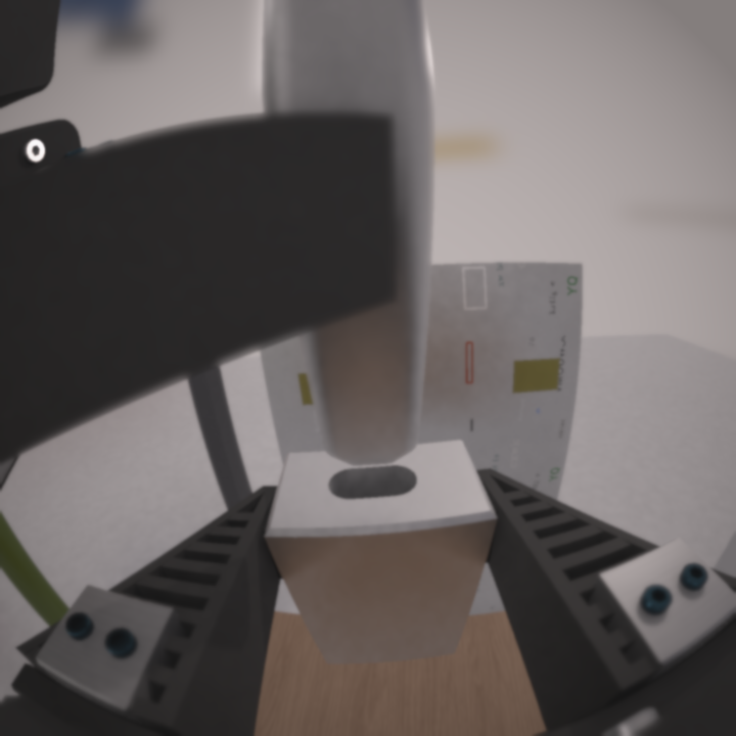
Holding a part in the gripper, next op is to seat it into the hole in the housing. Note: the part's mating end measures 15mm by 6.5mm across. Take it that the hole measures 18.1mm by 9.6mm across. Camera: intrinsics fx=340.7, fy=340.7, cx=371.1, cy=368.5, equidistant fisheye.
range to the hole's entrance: 7.0 cm
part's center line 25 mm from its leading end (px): [362, 328]
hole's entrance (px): [372, 481]
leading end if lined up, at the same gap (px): [368, 433]
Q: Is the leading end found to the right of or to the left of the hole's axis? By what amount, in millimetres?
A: 0.2 mm right
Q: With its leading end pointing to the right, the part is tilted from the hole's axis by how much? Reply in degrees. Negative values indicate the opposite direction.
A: 0
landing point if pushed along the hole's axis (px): [375, 504]
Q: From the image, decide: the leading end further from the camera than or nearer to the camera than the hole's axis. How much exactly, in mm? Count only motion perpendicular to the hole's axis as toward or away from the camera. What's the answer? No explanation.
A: 6.7 mm nearer
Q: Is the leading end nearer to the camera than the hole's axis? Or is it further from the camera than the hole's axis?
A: nearer
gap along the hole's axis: 11.9 mm
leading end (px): [371, 455]
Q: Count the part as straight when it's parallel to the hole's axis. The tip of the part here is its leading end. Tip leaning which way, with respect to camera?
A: Away from the camera.
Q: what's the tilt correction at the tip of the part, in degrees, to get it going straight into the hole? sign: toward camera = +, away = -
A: +18°
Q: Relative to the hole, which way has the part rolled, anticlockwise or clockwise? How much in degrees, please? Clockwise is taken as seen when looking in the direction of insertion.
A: 1° clockwise
